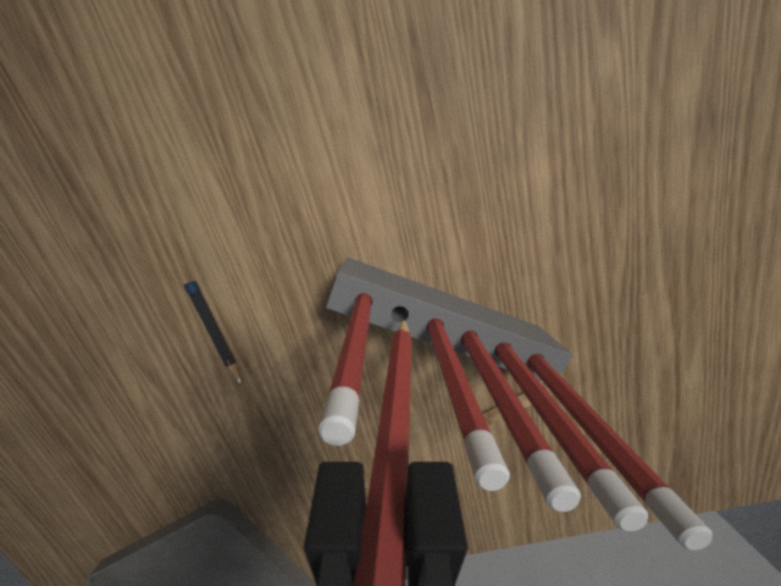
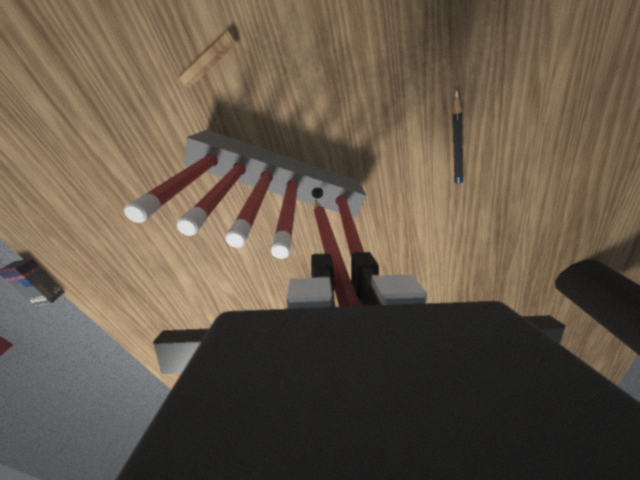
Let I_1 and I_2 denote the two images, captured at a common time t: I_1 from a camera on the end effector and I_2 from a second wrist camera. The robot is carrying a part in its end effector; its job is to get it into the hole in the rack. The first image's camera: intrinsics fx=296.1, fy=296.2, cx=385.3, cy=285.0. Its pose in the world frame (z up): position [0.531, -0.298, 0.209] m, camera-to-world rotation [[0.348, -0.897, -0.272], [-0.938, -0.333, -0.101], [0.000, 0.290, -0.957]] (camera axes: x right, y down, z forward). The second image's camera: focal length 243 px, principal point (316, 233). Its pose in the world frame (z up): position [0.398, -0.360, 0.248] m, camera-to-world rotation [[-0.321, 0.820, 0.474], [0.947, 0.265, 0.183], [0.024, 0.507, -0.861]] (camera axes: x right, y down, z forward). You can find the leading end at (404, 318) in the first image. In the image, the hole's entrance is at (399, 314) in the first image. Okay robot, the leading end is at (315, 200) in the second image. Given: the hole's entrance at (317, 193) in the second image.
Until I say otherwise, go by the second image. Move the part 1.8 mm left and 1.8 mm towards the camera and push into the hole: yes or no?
No. That move goes the wrong way. Tilt the part's tail end 5° left, pivoting on its leading end. Shift the part 1.8 mm right and 1.8 mm towards the camera. Then push it straight in.
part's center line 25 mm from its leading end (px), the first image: (402, 339)
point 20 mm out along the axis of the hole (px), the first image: (401, 328)
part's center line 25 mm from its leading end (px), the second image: (319, 212)
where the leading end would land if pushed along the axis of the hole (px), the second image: (315, 195)
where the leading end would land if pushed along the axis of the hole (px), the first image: (402, 311)
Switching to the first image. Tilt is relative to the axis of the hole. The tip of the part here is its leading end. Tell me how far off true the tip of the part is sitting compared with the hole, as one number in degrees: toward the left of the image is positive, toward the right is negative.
-5°
